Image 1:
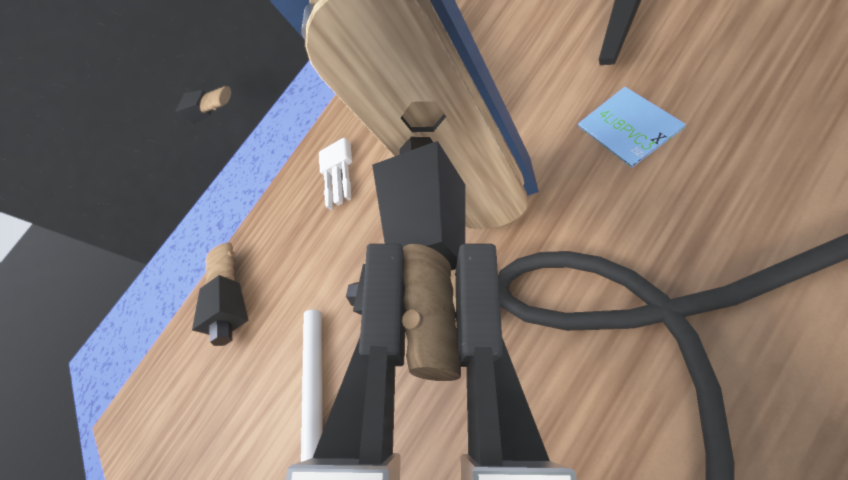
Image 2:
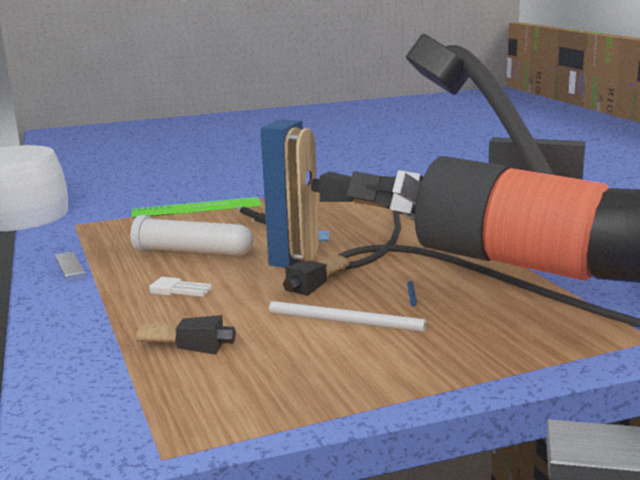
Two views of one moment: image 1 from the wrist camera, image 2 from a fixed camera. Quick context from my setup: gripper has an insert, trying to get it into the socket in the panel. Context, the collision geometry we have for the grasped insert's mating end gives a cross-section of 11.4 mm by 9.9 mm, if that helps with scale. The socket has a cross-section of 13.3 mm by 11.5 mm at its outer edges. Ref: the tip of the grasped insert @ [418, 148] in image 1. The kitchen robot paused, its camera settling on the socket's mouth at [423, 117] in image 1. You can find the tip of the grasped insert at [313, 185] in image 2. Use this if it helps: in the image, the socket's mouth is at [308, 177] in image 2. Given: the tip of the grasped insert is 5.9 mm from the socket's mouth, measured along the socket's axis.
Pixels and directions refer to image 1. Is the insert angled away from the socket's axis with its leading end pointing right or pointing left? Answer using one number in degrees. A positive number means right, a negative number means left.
0

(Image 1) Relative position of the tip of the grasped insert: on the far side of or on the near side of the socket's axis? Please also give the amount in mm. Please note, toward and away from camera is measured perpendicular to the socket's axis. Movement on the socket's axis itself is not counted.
6.0 mm to the far side

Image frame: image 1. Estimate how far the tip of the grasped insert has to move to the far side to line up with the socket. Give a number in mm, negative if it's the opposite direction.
-6.0

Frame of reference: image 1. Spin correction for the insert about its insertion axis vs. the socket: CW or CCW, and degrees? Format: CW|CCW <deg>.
CCW 4

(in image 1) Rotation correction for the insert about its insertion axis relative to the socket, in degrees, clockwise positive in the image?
-4

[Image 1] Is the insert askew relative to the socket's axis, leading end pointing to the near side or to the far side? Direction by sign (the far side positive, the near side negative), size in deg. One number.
-1

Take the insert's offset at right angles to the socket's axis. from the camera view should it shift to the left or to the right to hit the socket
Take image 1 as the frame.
to the right
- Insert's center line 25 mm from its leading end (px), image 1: [424, 221]
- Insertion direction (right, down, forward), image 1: [-0.07, -0.87, 0.50]
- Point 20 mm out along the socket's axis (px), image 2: [331, 179]
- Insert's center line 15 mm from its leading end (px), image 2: [330, 187]
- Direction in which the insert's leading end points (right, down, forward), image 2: [-0.90, -0.13, 0.41]
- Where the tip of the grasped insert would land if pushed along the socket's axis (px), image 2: [306, 184]
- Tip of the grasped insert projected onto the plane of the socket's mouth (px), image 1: [417, 133]

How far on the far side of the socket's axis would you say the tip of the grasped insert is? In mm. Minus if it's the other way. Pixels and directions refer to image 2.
-2.9

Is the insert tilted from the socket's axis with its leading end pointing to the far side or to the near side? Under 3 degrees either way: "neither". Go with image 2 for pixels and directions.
neither

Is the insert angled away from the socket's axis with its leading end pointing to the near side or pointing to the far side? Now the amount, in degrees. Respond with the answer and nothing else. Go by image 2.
0 degrees
